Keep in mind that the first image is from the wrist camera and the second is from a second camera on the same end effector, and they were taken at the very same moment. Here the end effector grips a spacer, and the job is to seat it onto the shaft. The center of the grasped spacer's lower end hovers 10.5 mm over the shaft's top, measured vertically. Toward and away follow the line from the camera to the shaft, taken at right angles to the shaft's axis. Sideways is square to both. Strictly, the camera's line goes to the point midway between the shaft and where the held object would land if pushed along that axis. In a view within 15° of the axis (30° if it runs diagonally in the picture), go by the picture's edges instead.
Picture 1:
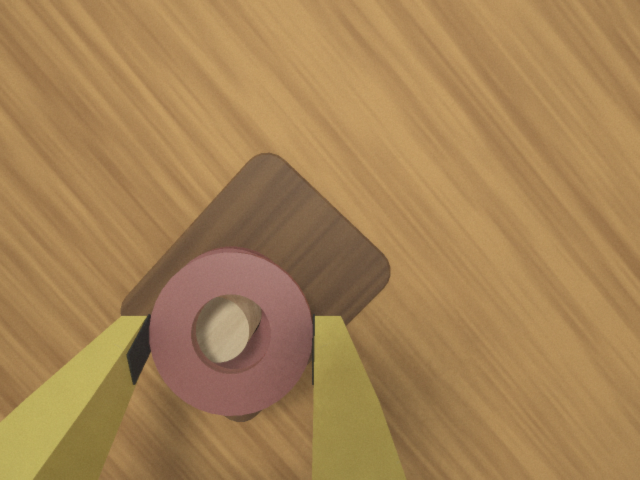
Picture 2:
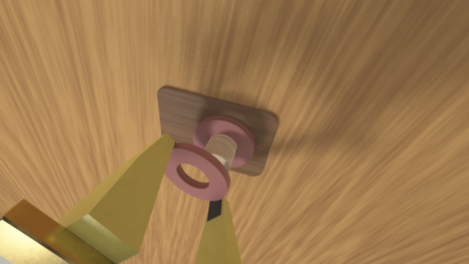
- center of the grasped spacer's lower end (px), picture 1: [234, 330]
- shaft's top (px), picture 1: [215, 329]
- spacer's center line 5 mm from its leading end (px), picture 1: [231, 334]
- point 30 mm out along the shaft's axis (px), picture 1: [183, 367]
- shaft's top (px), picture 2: [214, 165]
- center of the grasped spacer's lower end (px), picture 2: [196, 170]
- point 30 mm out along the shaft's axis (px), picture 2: [197, 205]
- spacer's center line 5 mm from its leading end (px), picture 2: [192, 176]
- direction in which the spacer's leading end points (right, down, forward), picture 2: [0.37, -0.61, 0.70]
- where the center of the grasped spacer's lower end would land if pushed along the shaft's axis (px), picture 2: [202, 158]
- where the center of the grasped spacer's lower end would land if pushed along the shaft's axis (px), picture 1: [242, 319]

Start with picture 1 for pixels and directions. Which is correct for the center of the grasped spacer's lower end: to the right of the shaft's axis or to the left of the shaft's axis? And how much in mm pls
right, 8.4 mm

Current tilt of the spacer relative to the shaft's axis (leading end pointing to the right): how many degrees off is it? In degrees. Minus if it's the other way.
-3

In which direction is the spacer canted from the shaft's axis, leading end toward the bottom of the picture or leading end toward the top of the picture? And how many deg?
down, 7°

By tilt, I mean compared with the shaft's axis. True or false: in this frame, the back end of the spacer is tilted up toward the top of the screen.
True

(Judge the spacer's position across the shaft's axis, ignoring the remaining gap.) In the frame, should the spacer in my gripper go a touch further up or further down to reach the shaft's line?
down

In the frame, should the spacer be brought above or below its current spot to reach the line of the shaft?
Below
